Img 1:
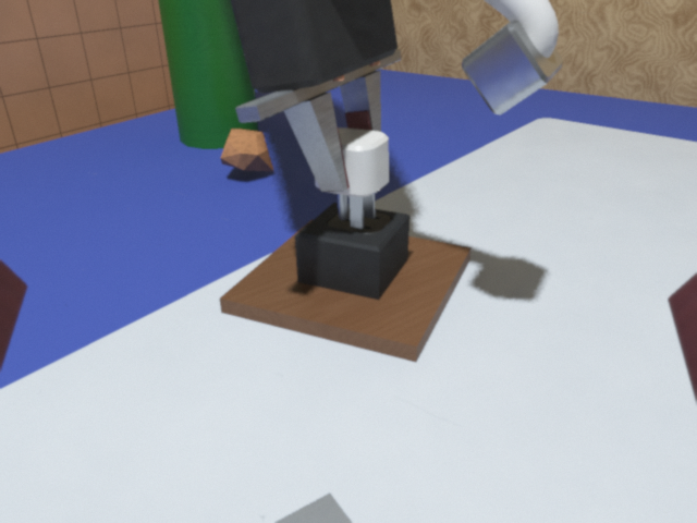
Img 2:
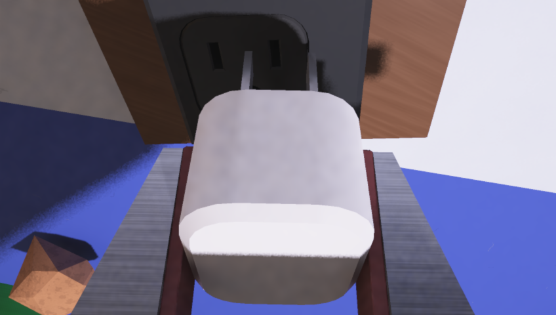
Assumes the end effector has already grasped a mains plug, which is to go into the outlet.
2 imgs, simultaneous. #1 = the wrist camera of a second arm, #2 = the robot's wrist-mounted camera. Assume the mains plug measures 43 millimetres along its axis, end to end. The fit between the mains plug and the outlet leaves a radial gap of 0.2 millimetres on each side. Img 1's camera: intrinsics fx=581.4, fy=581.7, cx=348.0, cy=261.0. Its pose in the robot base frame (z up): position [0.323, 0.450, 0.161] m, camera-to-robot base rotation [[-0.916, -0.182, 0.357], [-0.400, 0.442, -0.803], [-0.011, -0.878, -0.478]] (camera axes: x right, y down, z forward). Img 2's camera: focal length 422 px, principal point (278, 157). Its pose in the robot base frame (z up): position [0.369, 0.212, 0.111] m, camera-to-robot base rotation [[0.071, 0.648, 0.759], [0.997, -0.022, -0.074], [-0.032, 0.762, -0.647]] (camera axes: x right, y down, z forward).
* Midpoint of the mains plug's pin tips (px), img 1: (354, 220)
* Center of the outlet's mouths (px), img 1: (359, 220)
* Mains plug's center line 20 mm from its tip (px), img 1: (352, 183)
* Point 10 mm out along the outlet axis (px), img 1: (359, 202)
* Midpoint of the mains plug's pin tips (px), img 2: (279, 82)
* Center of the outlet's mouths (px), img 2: (248, 75)
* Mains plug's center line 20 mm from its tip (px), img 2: (278, 153)
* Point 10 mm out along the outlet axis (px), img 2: (244, 106)
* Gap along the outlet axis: 2.8 mm
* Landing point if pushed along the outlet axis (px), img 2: (279, 73)
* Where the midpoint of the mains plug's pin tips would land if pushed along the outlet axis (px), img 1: (354, 225)

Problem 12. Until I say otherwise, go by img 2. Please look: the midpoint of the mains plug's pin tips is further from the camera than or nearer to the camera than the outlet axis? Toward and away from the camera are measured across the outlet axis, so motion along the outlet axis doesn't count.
Nearer

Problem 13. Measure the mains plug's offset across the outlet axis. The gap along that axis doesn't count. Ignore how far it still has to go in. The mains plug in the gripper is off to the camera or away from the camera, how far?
To the camera, 1.2 mm.

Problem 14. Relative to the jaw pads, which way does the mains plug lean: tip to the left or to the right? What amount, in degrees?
0°

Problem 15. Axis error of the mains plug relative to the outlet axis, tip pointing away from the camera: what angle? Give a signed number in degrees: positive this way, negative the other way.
-2

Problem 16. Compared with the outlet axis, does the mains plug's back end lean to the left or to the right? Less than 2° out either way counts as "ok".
ok

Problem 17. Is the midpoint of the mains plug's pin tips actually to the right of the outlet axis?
Yes

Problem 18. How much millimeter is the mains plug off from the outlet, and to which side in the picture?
6.9 mm to the right

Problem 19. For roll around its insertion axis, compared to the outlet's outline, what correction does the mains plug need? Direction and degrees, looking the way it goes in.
Counterclockwise 5°

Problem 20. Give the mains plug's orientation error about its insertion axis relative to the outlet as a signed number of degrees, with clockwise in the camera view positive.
5°

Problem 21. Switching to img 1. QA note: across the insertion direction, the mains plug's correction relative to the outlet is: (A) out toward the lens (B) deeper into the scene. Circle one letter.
B

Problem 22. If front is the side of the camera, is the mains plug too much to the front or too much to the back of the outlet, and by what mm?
Too much to the front, 6.5 mm.

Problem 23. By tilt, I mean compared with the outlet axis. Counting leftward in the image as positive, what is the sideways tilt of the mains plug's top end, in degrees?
2°

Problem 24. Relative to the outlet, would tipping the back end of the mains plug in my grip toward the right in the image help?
Yes
